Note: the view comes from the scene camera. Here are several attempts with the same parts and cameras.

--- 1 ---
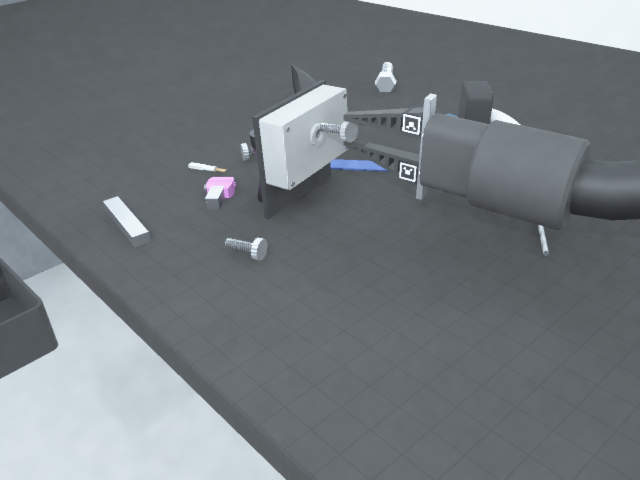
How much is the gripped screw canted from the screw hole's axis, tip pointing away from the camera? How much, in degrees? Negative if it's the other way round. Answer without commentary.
8
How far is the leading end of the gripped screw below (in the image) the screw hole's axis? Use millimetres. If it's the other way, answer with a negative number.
-7.6
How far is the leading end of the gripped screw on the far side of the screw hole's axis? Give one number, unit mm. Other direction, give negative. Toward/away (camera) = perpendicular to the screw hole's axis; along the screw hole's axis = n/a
0.3
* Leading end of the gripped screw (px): x=321, y=127
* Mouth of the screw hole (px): x=319, y=135

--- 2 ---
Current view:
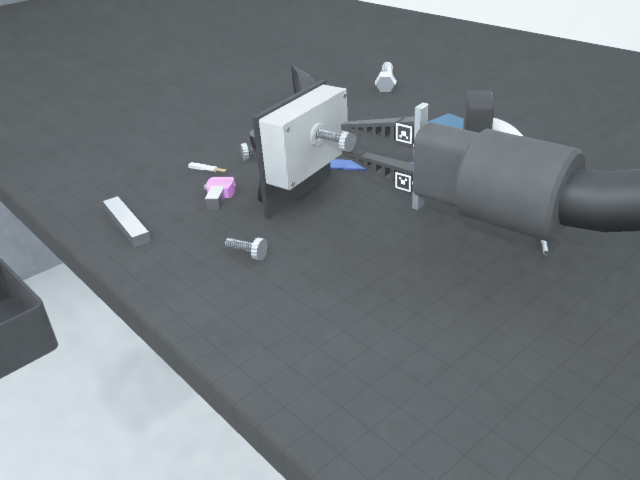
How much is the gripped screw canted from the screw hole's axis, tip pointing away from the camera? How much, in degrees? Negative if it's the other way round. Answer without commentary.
2
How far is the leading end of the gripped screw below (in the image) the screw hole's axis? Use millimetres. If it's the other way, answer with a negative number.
-1.6
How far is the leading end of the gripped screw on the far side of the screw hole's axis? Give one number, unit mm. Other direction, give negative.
-1.3
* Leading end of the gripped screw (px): x=319, y=133
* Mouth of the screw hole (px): x=319, y=135

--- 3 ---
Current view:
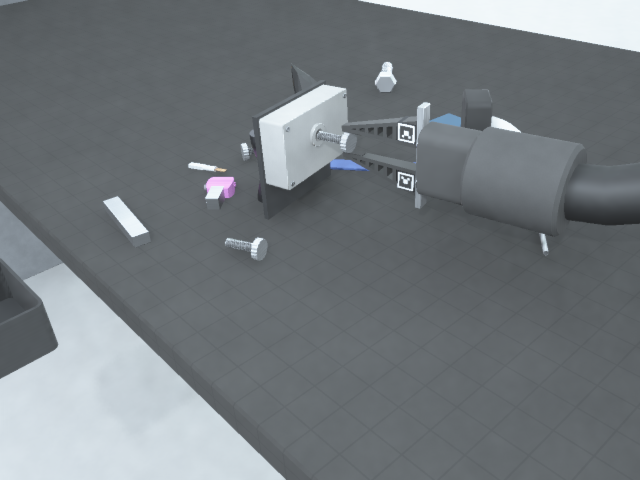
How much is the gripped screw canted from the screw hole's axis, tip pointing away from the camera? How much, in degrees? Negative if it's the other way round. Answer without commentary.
0
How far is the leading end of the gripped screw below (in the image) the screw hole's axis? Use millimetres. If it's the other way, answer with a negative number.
0.0
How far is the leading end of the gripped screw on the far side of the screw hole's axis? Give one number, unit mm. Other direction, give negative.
0.0
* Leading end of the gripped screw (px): x=319, y=135
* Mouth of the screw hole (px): x=319, y=135

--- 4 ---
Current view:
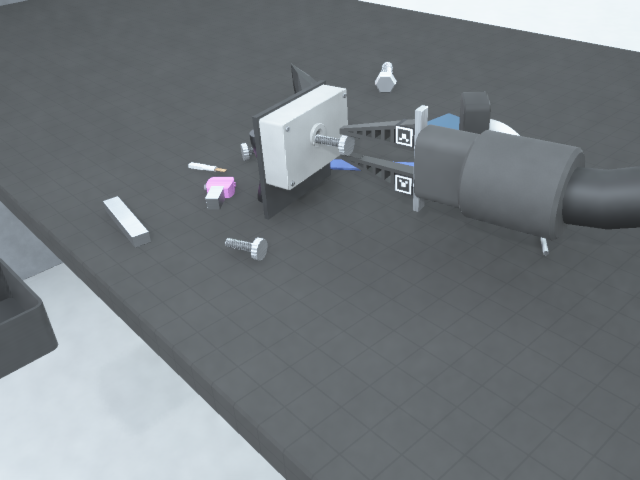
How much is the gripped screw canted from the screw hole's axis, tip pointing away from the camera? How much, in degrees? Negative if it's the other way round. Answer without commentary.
-1
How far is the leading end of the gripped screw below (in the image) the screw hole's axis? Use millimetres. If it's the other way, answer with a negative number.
3.7
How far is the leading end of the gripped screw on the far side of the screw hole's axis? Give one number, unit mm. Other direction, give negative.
-3.2
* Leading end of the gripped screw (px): x=316, y=138
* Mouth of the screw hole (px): x=319, y=135

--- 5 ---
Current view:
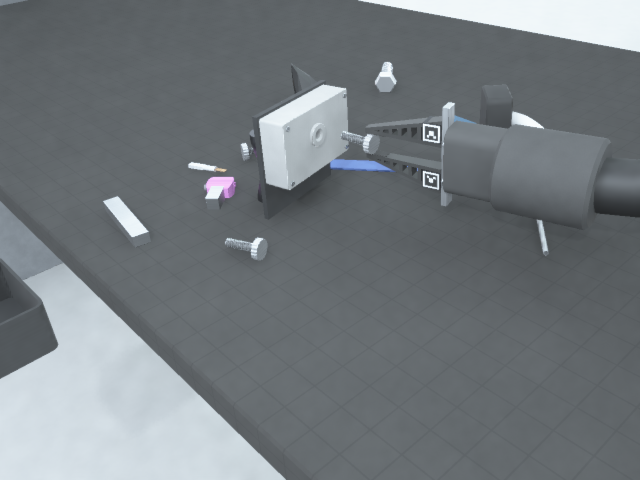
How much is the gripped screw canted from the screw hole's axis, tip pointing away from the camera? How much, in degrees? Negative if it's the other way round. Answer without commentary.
2
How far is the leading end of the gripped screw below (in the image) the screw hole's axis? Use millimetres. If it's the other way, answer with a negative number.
-4.8
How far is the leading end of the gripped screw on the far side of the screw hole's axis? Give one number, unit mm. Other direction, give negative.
17.6
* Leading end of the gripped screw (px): x=343, y=135
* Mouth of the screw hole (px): x=319, y=135

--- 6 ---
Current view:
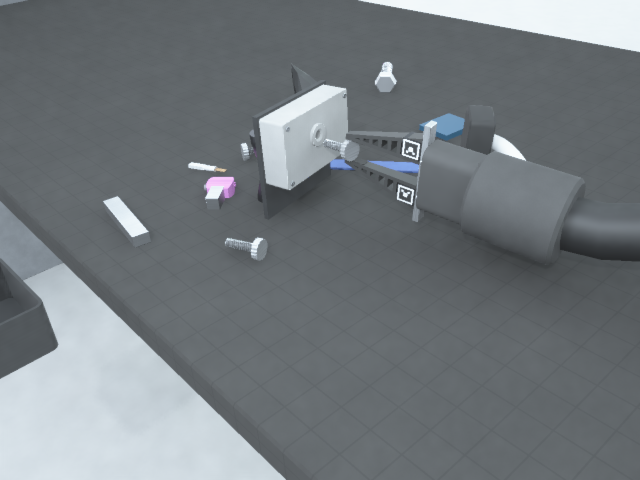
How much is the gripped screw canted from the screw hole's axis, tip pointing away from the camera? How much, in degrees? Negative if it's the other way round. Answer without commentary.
14
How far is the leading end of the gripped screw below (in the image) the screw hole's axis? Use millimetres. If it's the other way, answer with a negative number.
5.6
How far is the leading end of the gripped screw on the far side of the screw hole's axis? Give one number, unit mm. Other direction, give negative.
10.0
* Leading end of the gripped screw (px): x=326, y=143
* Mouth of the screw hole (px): x=319, y=135

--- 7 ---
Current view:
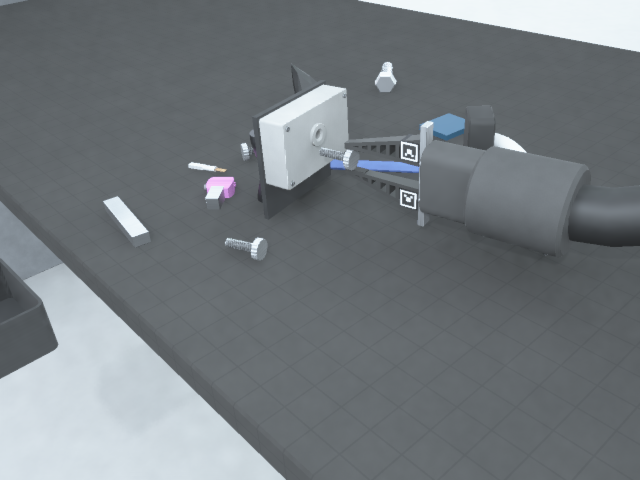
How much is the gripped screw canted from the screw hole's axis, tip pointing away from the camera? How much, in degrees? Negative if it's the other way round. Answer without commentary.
-1
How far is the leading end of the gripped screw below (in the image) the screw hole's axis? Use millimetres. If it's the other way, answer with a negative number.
13.9
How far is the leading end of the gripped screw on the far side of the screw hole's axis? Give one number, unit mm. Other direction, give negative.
-1.0
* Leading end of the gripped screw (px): x=321, y=151
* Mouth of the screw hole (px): x=319, y=135

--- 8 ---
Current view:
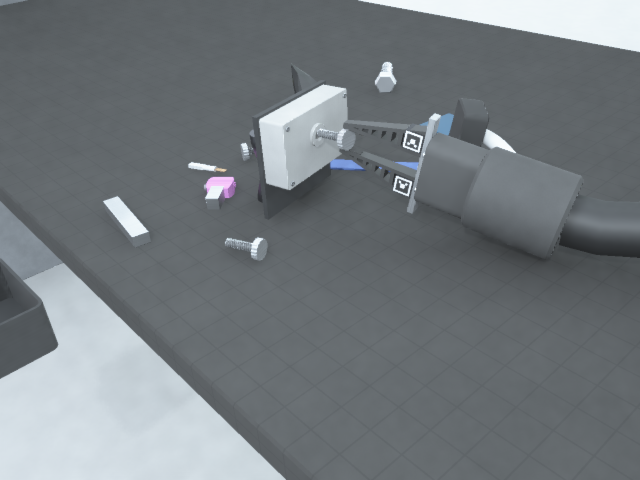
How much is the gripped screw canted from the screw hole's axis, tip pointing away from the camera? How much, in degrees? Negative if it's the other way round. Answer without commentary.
8
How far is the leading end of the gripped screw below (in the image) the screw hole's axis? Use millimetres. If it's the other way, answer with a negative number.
-2.2
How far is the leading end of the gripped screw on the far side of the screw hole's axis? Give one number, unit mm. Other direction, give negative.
-1.0
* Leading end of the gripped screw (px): x=319, y=132
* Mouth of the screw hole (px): x=319, y=135
